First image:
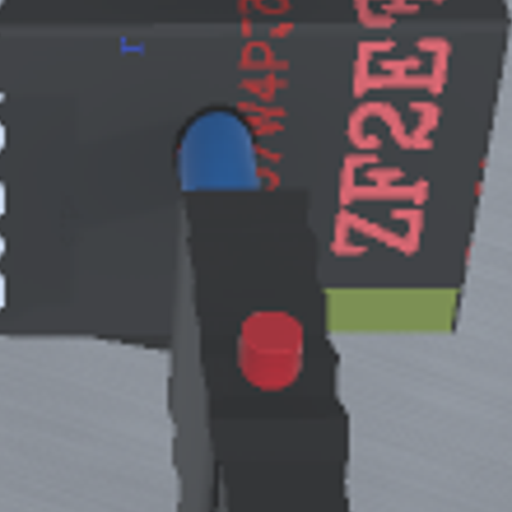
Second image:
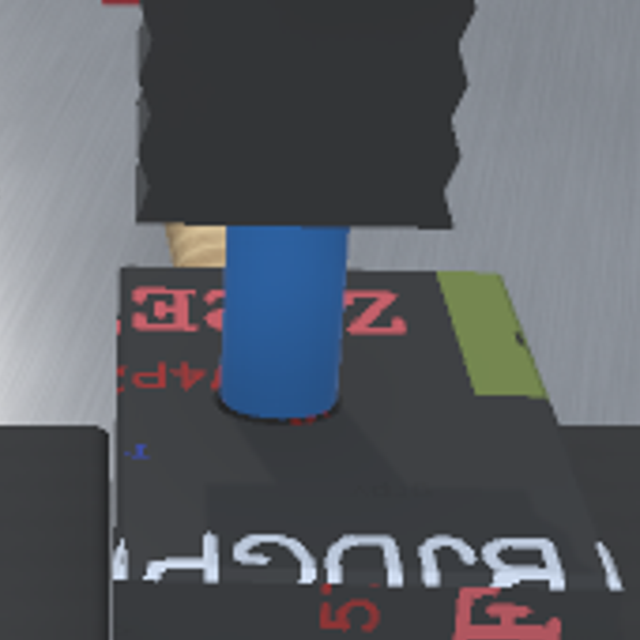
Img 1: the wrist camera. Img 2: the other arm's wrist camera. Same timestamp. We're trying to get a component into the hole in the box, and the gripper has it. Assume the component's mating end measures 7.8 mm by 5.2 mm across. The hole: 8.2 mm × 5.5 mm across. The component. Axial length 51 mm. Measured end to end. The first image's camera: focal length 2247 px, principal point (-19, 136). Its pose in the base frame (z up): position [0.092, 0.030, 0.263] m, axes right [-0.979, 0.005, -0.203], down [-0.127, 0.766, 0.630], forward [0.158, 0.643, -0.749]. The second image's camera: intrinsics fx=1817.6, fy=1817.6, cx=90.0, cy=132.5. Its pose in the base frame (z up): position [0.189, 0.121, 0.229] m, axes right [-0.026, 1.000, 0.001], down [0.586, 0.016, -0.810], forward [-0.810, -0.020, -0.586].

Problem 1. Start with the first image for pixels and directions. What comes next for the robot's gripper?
It's lined up and straight, so slide it straight in.
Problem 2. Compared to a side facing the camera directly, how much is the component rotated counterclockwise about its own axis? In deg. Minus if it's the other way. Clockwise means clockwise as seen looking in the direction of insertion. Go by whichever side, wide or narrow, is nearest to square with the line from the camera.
-9
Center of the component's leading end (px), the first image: (215, 153)
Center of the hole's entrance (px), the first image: (215, 152)
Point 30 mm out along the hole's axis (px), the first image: (258, 479)
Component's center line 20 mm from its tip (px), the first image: (242, 360)
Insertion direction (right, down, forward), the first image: [-0.01, -0.64, 0.77]
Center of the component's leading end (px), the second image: (278, 398)
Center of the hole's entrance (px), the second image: (278, 400)
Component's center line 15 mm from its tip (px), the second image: (289, 196)
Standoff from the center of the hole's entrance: 0.1 mm
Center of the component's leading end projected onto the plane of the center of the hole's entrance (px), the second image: (278, 400)
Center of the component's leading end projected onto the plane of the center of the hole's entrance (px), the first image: (215, 152)
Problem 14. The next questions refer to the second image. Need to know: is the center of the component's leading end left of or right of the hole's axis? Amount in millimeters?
0.0 mm
